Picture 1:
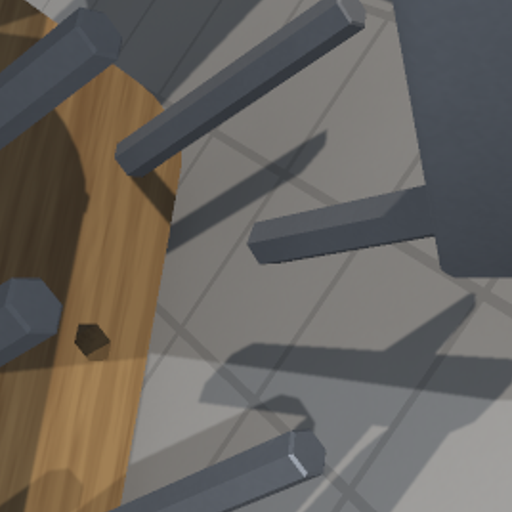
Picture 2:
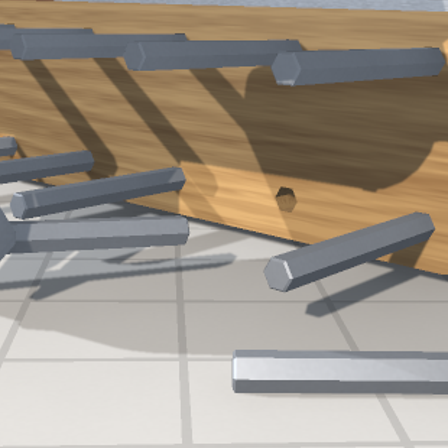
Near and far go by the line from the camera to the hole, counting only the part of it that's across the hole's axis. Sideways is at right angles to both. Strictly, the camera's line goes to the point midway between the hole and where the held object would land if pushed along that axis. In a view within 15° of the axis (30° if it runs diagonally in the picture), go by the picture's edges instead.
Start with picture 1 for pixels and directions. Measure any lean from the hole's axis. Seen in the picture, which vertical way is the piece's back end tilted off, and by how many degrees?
Down, 10°
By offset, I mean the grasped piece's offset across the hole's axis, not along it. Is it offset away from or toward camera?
Away
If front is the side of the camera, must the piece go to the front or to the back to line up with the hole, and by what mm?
To the front, 1.3 mm.
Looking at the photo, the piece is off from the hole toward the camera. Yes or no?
No
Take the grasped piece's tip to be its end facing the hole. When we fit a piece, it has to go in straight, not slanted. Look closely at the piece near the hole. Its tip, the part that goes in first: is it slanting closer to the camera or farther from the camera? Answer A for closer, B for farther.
B
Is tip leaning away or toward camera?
away
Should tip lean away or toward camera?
toward
